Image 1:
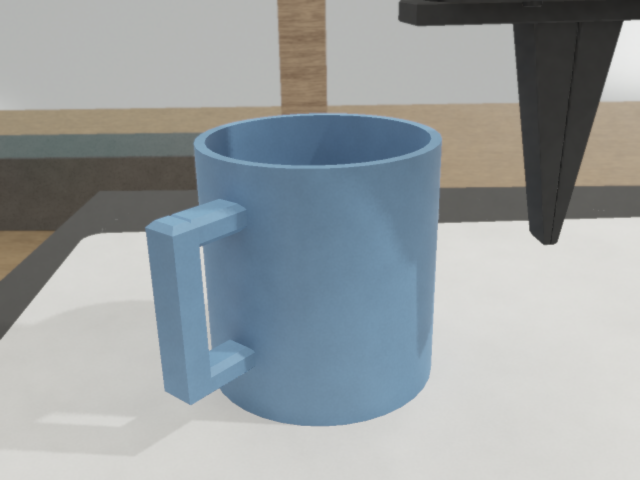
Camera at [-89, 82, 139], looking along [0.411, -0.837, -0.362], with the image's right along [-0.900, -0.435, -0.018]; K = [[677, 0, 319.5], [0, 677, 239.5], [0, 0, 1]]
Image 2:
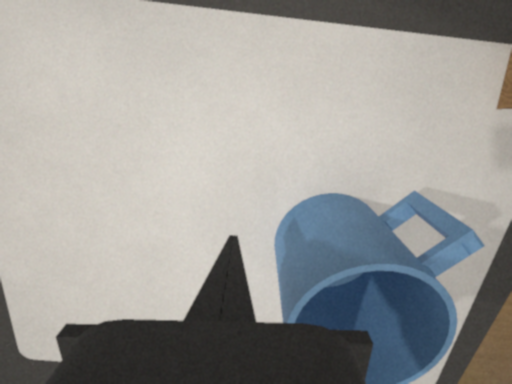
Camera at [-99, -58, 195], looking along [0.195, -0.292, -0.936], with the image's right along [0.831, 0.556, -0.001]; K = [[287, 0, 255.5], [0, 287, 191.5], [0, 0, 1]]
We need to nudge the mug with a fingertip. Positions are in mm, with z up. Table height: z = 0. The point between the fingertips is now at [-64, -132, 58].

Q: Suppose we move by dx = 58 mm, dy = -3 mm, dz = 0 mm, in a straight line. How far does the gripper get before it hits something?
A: About 28 mm

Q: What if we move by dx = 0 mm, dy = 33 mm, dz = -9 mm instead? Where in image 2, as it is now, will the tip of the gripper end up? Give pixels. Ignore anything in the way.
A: [266, 191]

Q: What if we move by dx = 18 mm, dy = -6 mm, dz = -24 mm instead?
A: [254, 244]

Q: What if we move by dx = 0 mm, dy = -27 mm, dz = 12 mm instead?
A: [205, 291]

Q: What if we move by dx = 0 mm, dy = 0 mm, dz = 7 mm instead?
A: [232, 250]
